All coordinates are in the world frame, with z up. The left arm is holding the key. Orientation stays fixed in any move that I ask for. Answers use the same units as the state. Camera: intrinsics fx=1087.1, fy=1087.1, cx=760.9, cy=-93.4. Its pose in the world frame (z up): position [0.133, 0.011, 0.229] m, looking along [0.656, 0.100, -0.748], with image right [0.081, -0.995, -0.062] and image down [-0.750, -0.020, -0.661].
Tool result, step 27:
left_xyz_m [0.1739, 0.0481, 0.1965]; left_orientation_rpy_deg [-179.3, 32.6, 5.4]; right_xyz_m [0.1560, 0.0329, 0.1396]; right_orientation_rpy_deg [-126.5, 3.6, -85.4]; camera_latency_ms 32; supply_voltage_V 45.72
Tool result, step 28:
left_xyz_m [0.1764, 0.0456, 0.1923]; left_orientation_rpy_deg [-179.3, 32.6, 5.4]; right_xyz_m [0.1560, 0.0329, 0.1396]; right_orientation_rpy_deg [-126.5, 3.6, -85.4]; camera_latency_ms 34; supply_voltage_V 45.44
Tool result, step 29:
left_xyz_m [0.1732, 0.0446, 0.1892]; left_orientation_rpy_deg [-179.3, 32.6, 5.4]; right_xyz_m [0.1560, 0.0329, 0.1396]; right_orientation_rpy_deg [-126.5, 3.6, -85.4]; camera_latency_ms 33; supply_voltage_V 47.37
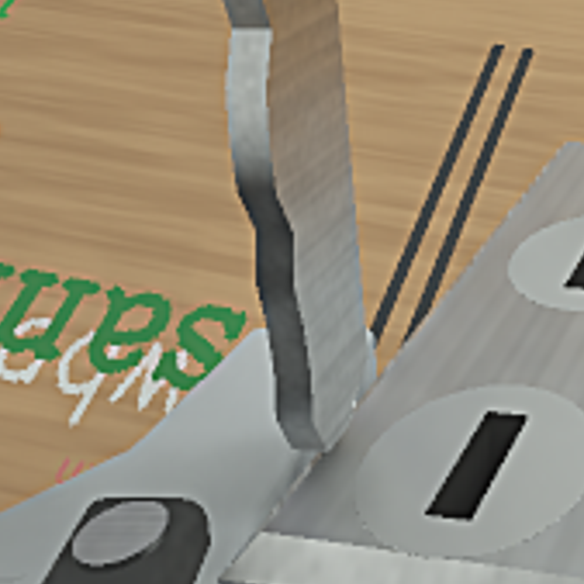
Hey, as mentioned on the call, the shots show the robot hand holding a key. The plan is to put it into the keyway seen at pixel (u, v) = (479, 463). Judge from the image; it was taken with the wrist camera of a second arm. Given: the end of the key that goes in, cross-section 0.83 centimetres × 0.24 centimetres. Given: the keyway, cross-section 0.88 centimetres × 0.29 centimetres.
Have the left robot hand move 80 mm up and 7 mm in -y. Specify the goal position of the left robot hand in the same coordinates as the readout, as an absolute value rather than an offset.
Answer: [0.1732, 0.0376, 0.2692]
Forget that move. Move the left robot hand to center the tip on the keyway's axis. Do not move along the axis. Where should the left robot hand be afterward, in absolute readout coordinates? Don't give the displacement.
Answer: [0.1727, 0.0342, 0.1895]
